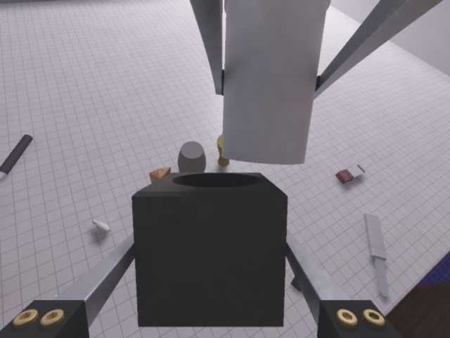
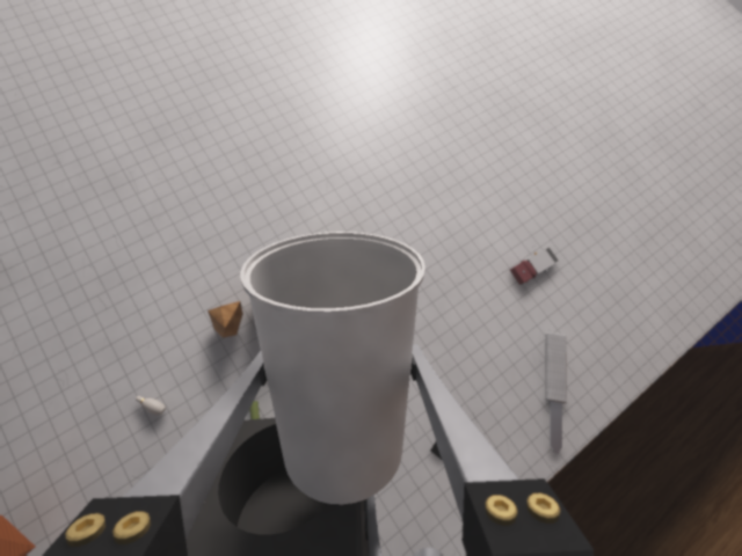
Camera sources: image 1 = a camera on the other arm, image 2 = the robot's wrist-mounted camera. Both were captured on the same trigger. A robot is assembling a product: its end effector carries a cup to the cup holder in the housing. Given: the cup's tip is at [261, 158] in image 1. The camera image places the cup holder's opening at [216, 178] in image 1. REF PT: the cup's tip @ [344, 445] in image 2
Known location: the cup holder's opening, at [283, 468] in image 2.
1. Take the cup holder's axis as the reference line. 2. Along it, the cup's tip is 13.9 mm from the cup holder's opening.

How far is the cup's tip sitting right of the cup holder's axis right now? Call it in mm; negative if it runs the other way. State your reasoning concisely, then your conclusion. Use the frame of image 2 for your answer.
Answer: Leading end at [344, 445], cup holder at [283, 468]
Gap along the axis ≈ 13.9 mm
Pushed straight in, it lands at [346, 465]
Its miss has a component of 62.7 px right
Scale that way ≈ 2.14 px/mm
Offset = 62.7 / 2.14 = 29.3 mm
So: +29.3
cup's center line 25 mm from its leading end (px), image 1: [265, 120]
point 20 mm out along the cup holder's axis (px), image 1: [216, 149]
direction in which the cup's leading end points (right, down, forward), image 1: [-0.06, 0.99, 0.16]
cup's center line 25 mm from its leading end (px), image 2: [342, 406]
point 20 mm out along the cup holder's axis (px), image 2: [276, 438]
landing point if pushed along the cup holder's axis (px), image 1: [261, 179]
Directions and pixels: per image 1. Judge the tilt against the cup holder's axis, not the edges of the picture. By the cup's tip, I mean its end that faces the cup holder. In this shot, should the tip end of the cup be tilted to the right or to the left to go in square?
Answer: It should be tilted to the right.
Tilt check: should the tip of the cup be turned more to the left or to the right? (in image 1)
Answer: right
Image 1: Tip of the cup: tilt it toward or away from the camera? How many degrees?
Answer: Toward, 2°
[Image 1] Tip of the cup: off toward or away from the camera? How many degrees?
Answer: Away, 2°
